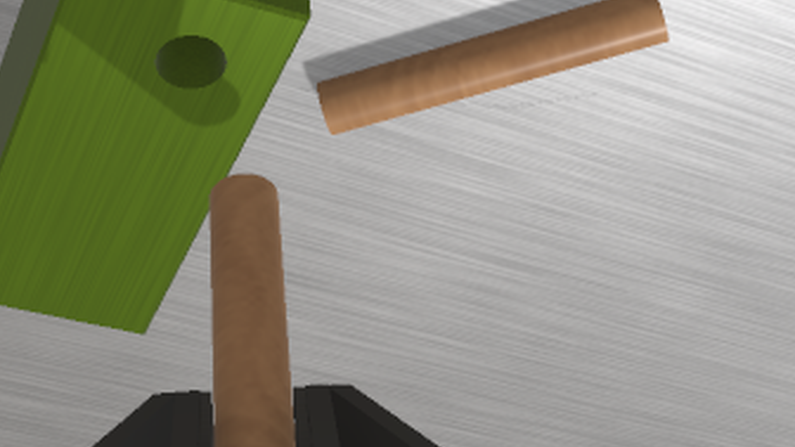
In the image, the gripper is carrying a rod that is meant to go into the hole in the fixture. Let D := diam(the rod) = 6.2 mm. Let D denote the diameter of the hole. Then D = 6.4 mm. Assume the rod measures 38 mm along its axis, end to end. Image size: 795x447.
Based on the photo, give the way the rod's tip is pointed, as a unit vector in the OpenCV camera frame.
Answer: [-0.04, -0.67, 0.74]

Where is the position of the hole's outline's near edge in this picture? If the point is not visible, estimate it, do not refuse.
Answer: (189,35)

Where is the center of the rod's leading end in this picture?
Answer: (243,197)

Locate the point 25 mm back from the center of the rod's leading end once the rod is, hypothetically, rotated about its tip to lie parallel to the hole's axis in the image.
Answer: (255,434)

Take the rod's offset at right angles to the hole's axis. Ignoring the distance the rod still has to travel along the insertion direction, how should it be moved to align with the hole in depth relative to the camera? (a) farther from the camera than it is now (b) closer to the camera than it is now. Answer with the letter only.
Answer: b

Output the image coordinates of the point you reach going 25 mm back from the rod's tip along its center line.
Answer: (254,435)

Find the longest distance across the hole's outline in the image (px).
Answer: 71 px

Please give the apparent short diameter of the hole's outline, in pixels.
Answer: 53 px

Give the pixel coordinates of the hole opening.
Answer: (191,62)

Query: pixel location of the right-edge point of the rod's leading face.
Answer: (278,196)

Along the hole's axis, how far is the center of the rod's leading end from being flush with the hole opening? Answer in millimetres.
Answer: 8.8 mm
